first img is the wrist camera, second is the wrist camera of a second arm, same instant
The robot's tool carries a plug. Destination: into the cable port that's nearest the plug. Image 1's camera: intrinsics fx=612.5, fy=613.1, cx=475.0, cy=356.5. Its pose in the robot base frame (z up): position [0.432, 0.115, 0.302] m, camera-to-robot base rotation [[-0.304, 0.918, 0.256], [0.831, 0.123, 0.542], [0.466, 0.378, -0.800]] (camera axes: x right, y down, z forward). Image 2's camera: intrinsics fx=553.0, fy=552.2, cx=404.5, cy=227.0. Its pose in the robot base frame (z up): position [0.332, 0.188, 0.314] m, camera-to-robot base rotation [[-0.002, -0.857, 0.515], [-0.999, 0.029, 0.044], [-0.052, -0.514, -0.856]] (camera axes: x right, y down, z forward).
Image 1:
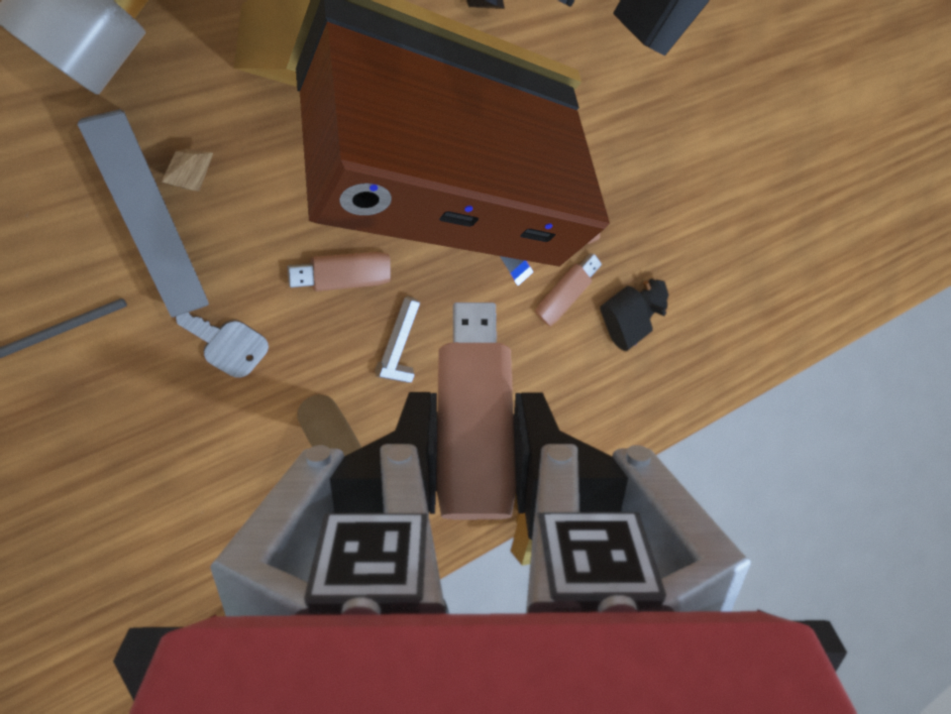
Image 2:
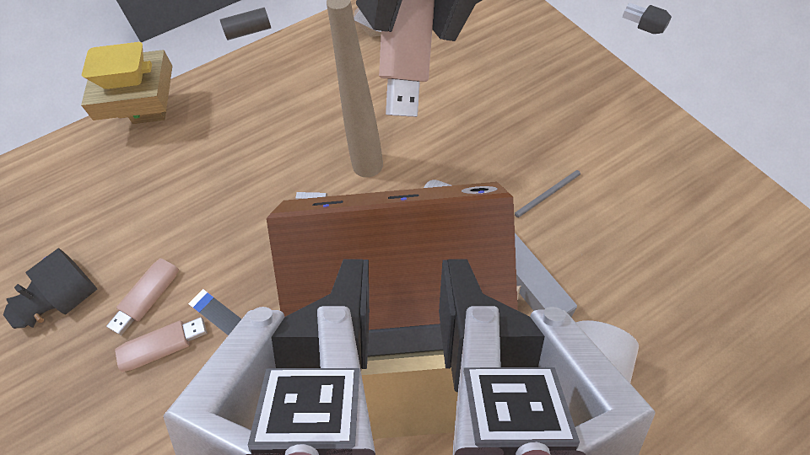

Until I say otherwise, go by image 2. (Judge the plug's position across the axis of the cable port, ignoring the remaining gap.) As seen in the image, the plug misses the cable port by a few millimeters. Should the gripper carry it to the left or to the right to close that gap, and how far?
To the left, 1.8 mm
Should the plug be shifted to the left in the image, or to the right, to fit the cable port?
It should be shifted to the left.
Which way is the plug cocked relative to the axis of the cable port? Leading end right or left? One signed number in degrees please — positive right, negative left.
-9
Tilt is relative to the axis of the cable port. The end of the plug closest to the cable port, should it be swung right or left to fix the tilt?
It should be swung right.
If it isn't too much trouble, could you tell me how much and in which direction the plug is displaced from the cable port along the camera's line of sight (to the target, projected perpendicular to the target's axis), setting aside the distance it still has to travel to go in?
2.3 mm toward the camera
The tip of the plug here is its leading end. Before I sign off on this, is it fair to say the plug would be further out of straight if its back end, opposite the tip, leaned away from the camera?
Yes
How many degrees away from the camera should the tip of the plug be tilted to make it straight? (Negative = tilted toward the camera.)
2°
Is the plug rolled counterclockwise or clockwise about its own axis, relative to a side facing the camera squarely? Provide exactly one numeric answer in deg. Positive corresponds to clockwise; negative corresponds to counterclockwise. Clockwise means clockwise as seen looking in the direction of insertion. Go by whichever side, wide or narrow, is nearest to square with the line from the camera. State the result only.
-29
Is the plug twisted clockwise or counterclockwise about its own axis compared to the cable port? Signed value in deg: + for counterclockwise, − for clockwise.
28
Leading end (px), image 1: (474, 306)
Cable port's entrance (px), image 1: (459, 219)
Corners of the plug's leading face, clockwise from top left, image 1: (452, 301), (496, 302), (494, 310), (452, 310)
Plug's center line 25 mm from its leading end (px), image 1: (475, 400)
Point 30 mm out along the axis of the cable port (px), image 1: (476, 318)
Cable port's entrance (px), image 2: (403, 196)
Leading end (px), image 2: (401, 116)
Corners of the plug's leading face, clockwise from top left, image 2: (384, 114), (412, 116), (418, 117), (390, 115)
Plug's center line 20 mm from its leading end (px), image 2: (405, 54)
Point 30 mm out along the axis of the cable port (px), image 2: (395, 109)
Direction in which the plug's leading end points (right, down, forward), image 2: [-0.06, 0.98, 0.21]
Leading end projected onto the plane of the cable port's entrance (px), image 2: (408, 197)
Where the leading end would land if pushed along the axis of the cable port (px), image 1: (457, 213)
